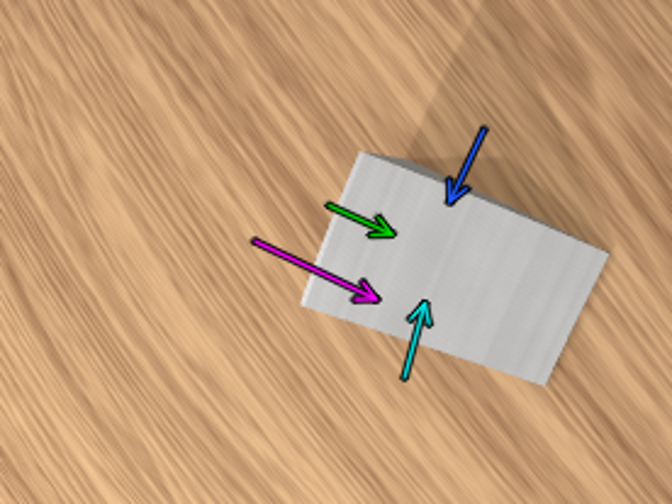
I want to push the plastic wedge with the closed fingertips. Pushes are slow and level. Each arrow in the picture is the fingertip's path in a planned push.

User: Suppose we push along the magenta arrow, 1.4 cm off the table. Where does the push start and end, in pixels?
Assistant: From (254, 241) to (376, 299)

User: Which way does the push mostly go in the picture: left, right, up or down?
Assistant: right

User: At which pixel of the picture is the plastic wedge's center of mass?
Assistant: (433, 259)

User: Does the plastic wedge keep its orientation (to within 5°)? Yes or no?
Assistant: No
